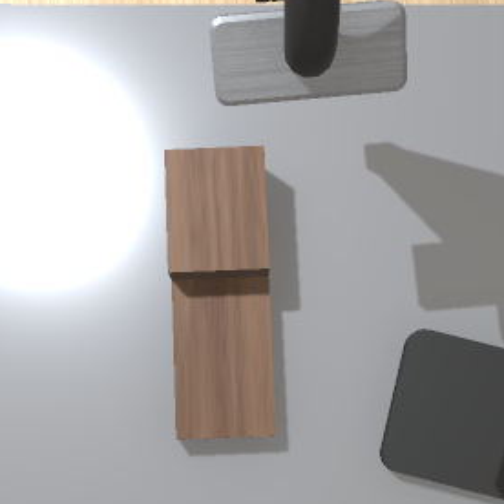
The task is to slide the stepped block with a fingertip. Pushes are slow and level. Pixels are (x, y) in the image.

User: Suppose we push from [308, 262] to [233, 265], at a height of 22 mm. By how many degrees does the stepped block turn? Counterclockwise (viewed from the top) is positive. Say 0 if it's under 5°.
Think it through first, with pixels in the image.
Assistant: In the image, it goes mostly left.
The center of mass is at [219, 266].
The push's line passes through the center of mass.
Pushing left, through the center of mass, slides it with almost no turn.
Answer: 0
